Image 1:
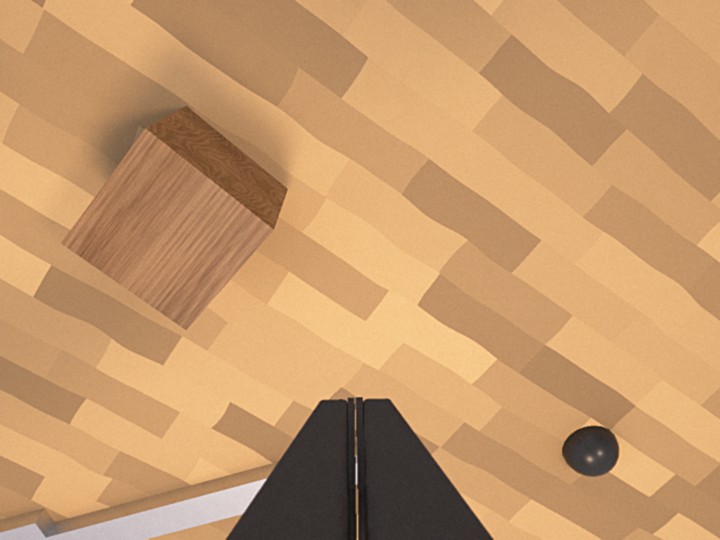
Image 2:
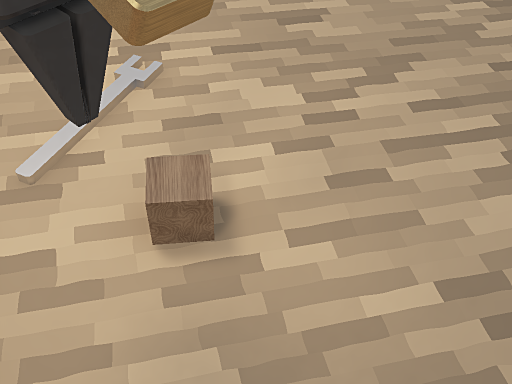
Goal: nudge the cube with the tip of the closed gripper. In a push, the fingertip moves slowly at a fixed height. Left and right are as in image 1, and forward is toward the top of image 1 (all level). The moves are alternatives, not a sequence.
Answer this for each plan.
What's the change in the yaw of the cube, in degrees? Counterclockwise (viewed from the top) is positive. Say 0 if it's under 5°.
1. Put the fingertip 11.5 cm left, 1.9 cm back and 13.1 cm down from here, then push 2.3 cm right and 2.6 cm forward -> -24
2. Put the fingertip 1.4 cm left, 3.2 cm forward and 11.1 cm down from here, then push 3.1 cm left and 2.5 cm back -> -23
